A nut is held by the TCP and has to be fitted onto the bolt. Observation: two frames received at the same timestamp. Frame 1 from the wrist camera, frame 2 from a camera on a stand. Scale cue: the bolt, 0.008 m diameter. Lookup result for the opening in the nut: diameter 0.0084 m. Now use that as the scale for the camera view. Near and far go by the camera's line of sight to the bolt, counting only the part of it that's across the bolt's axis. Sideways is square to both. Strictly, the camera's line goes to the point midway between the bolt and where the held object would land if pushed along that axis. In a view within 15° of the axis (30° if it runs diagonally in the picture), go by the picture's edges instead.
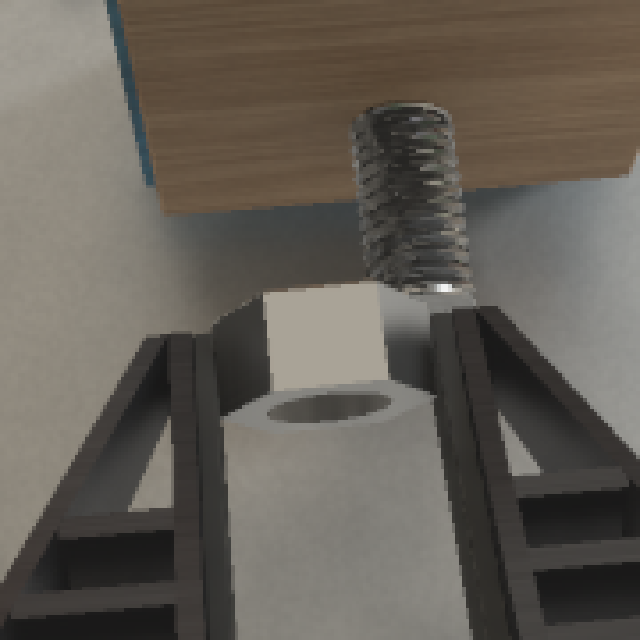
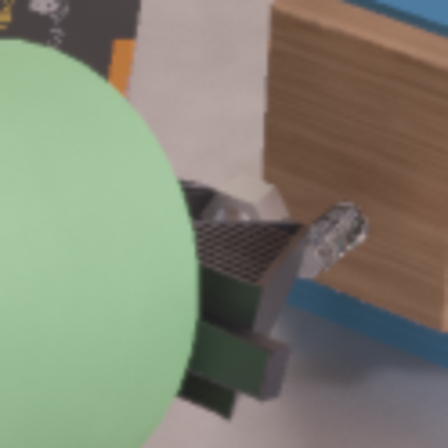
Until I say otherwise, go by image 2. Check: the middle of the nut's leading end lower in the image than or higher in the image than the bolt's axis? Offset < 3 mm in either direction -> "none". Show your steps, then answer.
Leading end at (258,210), bolt at (300,259)
Gap along the axis ≈ 2.0 mm
Pushed straight on, it lands at (265,205)
Its miss has a component of 64.7 px toward the top of the picture
Scale that way ≈ 5.82 px/mm
Offset = 64.7 / 5.82 = 11.1 mm
Answer: higher
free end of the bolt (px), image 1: (423,310)
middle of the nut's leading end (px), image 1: (318,310)
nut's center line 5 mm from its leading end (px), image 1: (326,381)
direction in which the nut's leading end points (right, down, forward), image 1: [-0.10, -0.93, 0.35]
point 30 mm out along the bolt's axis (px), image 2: (199,336)
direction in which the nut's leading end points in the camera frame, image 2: [0.62, -0.57, 0.54]
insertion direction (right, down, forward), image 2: [0.63, -0.52, 0.58]
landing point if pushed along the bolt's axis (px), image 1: (315,283)
